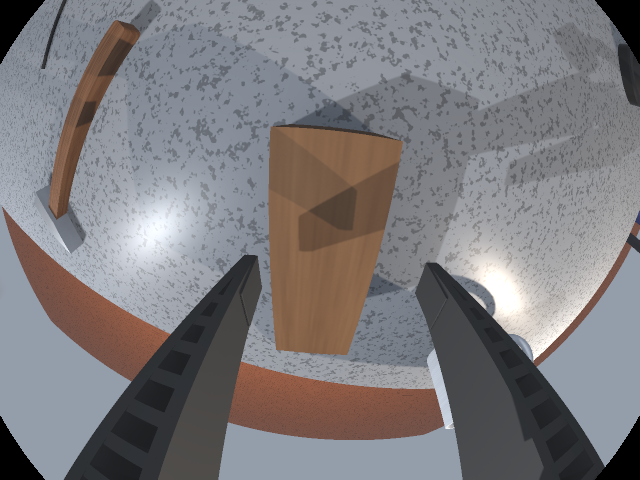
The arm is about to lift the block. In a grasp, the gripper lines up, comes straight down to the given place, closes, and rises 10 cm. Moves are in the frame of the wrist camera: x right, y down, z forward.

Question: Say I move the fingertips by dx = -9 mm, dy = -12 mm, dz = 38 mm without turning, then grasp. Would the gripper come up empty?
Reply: No
